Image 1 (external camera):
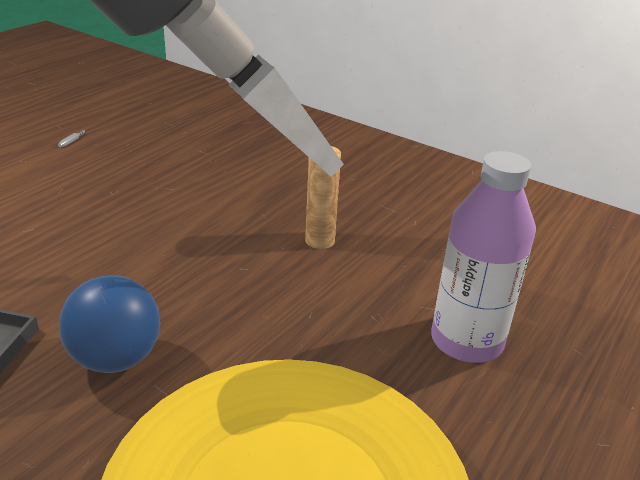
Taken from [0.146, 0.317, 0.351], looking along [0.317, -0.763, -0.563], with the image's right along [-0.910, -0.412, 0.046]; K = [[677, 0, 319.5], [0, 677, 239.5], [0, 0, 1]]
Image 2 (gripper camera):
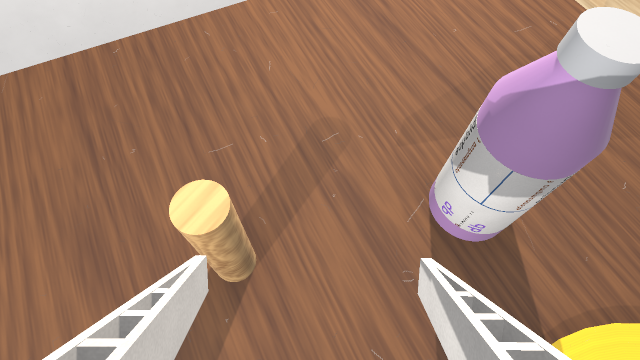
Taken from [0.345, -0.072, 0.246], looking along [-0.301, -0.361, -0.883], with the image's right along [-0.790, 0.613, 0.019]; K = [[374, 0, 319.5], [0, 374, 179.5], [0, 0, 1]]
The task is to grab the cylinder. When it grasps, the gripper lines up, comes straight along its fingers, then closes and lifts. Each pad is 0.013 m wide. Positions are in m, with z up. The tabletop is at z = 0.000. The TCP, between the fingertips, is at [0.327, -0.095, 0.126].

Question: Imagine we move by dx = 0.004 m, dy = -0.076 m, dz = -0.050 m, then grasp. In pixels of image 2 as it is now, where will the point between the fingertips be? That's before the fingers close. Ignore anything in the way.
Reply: [215, 185]

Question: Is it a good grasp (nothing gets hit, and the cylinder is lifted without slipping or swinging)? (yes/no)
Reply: yes
